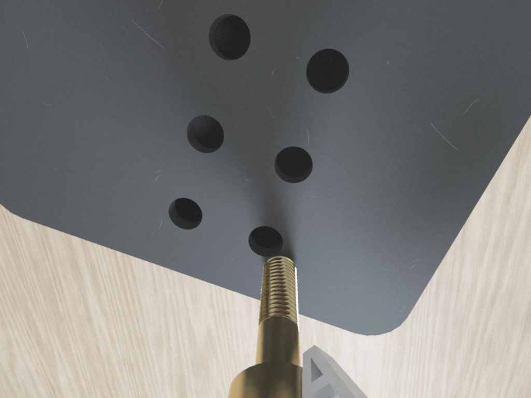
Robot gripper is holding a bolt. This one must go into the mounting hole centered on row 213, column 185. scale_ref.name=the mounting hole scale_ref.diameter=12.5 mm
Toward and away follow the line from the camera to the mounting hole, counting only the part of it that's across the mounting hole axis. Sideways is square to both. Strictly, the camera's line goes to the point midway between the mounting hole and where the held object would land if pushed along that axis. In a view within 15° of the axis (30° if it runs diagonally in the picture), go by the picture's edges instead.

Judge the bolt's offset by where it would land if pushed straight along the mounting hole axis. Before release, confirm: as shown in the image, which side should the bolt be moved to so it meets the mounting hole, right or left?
Left
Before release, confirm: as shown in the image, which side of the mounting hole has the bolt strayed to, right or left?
Right
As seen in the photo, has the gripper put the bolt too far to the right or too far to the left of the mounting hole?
It has put it too far to the right.
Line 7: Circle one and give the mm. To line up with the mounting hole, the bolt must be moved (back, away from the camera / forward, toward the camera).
Forward, toward the camera, 4 mm
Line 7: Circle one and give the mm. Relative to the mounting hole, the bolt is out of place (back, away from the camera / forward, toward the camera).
Back, away from the camera, 4 mm
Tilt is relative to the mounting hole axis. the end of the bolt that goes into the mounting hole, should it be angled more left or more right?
right
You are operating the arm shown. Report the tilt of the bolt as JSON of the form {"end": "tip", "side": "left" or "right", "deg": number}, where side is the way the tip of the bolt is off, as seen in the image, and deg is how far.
{"end": "tip", "side": "left", "deg": 5.5}
